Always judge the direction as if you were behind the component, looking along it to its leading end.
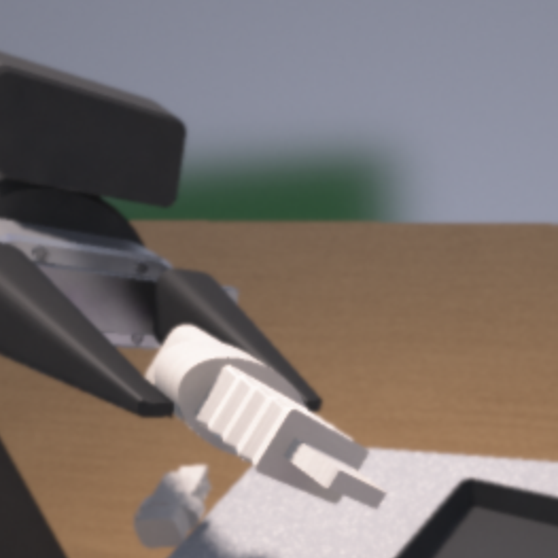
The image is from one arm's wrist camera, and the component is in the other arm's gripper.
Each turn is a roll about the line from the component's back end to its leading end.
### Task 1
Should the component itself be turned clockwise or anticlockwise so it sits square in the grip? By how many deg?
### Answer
27° clockwise
